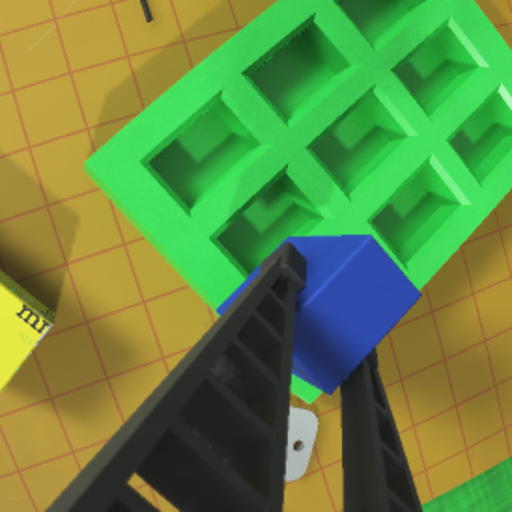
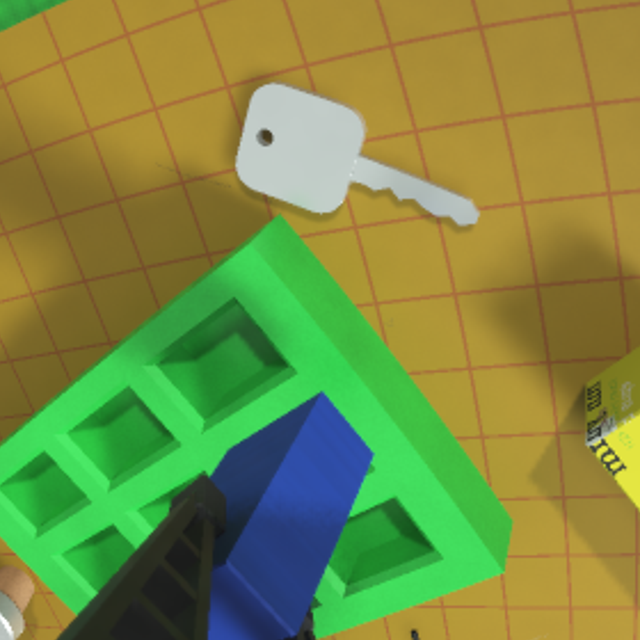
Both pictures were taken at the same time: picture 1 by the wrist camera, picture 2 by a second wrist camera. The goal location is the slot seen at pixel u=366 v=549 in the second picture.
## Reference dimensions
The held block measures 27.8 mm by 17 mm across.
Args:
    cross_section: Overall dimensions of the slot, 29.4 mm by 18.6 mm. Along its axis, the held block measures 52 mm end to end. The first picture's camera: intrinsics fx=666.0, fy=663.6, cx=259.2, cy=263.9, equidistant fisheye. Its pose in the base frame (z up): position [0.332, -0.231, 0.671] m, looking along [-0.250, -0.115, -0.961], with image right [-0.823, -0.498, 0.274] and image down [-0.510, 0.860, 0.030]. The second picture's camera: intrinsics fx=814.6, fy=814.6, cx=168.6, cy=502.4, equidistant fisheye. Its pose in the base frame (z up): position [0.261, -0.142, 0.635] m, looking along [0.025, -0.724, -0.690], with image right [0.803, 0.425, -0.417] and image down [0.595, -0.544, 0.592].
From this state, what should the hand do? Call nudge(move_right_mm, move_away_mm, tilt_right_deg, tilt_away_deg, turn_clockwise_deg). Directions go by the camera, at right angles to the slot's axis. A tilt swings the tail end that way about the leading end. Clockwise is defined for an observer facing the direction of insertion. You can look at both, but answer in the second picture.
nudge(23.5, 35.9, 0, 0, 1)

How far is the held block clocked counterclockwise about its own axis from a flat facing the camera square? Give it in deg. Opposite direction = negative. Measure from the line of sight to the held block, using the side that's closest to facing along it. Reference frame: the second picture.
-25.6
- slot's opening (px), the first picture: x=207, y=152
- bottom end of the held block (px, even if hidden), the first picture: x=272, y=295
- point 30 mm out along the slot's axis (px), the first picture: x=231, y=136
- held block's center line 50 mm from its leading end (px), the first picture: x=347, y=314
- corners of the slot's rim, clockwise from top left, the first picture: x=148, y=161, x=222, y=97, x=263, y=143, x=191, y=209
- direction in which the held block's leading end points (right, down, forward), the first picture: [-0.27, -0.03, 0.96]
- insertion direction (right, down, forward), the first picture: [-0.27, -0.03, 0.96]
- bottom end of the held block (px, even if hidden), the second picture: x=299, y=450
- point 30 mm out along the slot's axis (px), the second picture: x=334, y=632
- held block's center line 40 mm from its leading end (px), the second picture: x=230, y=575
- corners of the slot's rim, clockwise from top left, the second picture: x=302, y=542, x=391, y=502, x=433, y=556, x=344, y=591
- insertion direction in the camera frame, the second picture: [0.42, -0.59, 0.69]
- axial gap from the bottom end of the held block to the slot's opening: 19.9 mm
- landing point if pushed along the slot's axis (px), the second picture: x=325, y=402
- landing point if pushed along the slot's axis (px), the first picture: x=253, y=290
